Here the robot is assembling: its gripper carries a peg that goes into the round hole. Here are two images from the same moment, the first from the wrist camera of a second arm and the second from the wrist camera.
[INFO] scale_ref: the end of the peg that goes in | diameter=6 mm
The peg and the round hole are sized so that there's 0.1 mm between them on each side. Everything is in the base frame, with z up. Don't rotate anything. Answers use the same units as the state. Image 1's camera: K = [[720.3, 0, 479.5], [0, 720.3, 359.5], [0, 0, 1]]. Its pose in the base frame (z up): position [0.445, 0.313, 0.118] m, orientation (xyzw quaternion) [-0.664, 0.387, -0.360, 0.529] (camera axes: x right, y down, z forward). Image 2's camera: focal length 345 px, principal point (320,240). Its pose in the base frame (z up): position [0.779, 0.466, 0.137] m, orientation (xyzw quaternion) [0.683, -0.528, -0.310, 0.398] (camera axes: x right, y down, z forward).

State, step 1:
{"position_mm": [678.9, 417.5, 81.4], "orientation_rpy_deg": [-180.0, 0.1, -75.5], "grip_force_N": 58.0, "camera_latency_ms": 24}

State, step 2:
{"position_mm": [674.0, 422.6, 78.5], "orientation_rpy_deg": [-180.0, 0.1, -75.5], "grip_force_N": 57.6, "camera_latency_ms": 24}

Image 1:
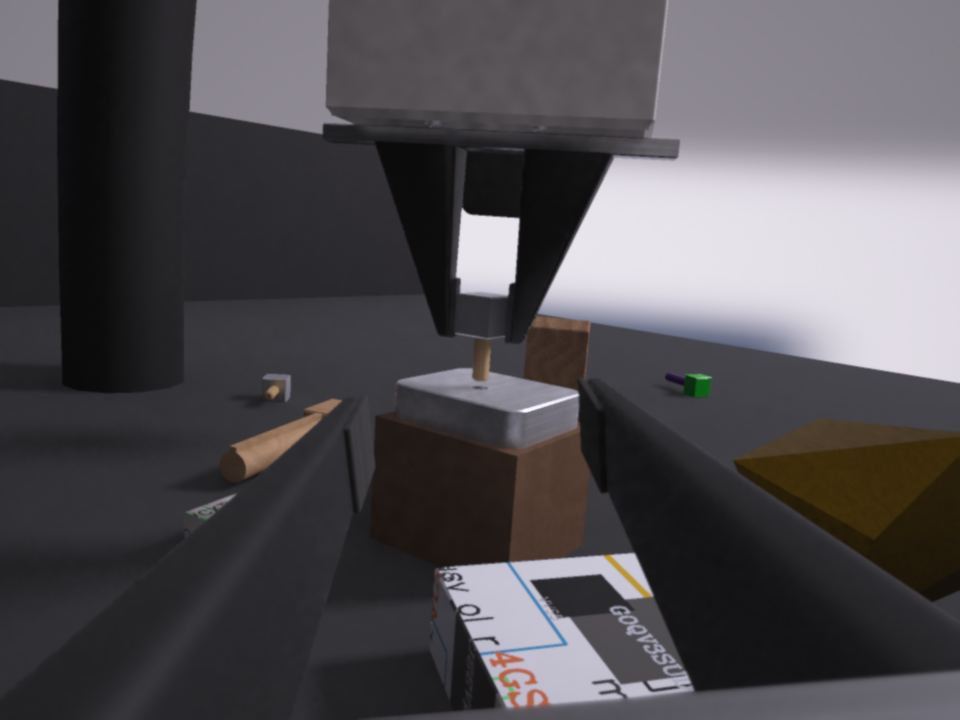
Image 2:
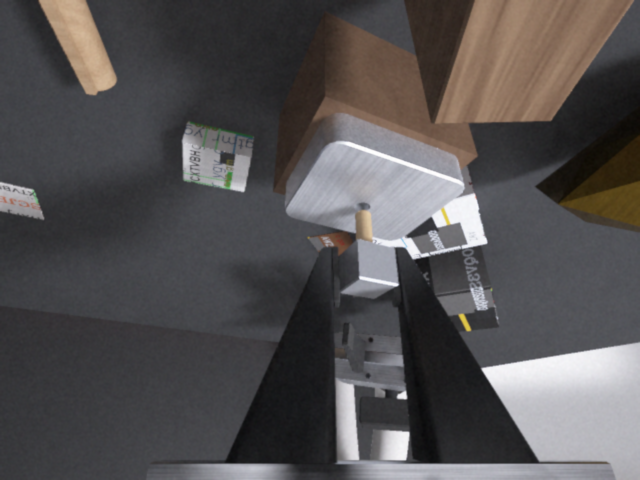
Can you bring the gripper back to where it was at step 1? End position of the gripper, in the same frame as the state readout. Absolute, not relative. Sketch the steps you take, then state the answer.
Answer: Now at [674.0, 422.6, 78.5]
Move by [4.9, -5.1, 2.9]
x: 674.0 + 4.9 = 678.9
y: 422.6 - 5.1 = 417.5
z: 78.5 + 2.9 = 81.4
Answer: [678.9, 417.5, 81.4]
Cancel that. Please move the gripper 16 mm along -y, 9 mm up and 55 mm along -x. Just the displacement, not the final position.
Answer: [-55.0, -16.0, 9.0]
